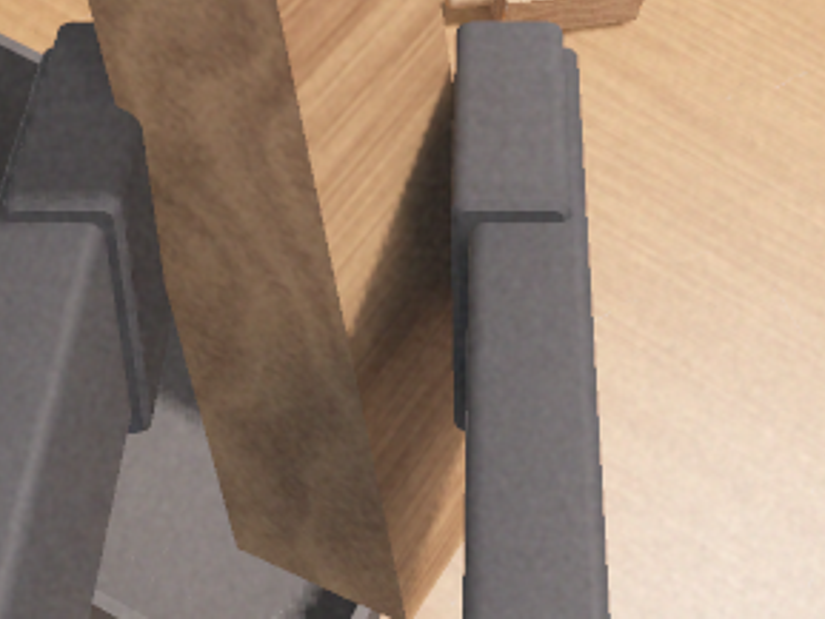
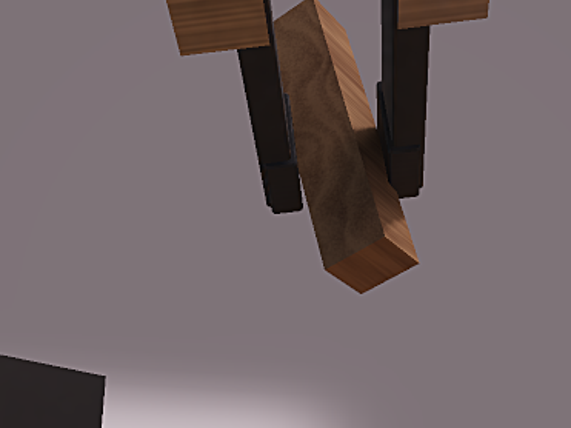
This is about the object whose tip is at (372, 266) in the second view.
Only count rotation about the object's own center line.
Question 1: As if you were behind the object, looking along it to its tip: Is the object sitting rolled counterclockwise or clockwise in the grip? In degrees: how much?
Clockwise, 30 degrees
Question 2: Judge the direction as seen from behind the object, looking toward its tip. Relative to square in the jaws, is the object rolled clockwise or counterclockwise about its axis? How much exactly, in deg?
Clockwise, 30 degrees
